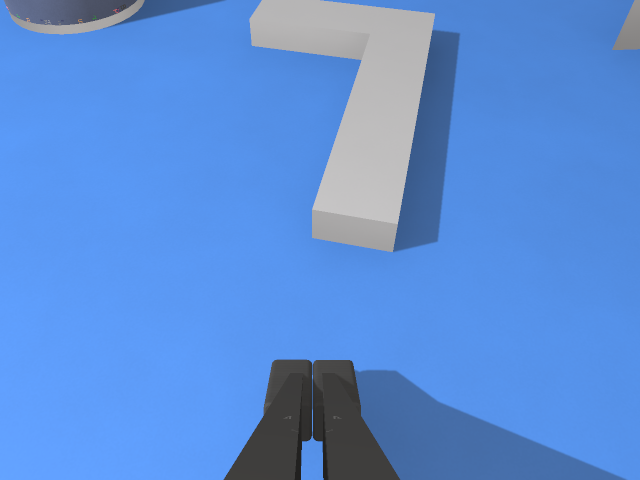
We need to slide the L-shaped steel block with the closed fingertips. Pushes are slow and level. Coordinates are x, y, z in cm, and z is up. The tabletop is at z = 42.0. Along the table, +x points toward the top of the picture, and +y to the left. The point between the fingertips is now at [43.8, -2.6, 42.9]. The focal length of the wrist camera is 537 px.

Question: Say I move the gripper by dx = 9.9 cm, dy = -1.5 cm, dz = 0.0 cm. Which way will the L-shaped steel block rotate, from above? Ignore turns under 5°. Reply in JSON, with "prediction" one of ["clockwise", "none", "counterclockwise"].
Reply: {"prediction": "none"}
